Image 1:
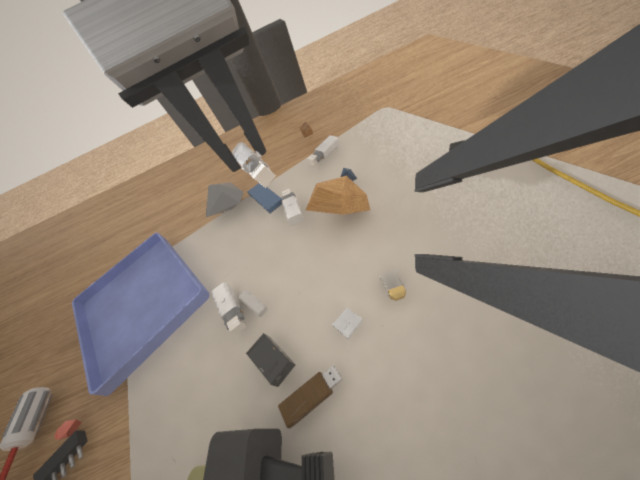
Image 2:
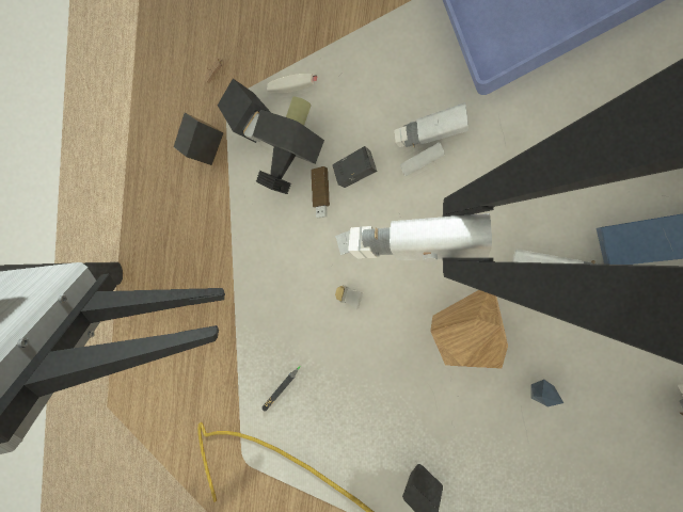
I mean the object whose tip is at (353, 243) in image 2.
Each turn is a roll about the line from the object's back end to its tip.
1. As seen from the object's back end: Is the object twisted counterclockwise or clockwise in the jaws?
clockwise
